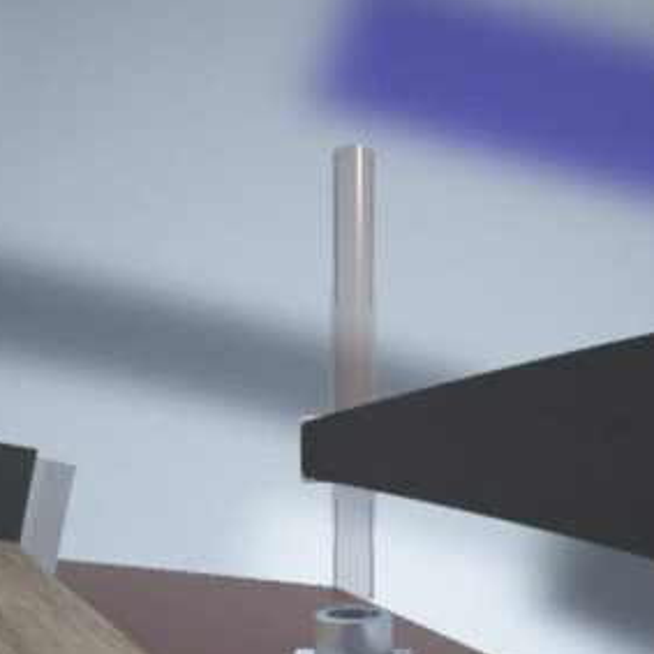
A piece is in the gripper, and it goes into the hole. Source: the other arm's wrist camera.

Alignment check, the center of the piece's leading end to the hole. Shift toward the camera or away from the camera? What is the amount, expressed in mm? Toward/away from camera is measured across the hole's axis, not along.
Can't tell exactly from this view: somewhere between 10 mm toward and 2 mm away. I'd look again from closer, or from another side.
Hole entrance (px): (353,613)
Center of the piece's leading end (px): (353,597)
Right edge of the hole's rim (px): (381,613)
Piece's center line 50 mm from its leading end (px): (353,397)
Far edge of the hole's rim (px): (353,608)
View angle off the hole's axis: 78.6°
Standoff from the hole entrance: 4 mm
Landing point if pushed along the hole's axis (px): (353,613)
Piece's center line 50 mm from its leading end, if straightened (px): (353,397)
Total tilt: 0.0°
